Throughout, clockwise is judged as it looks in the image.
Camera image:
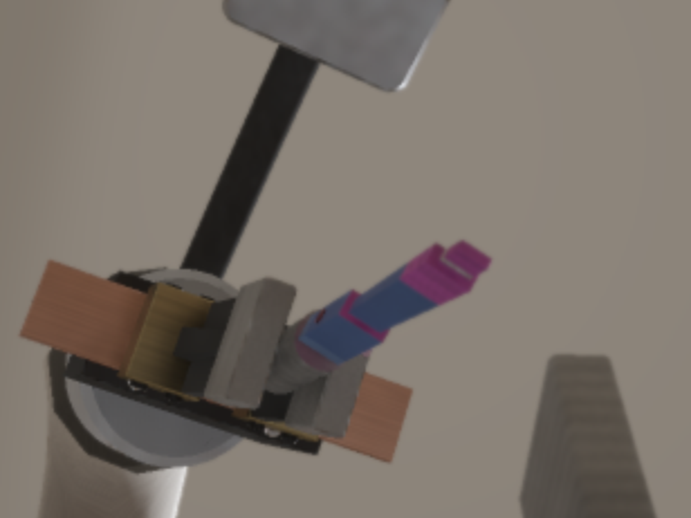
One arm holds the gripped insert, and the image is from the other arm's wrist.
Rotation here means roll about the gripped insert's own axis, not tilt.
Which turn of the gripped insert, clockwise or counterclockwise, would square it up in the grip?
Counterclockwise
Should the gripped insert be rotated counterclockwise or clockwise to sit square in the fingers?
Counterclockwise
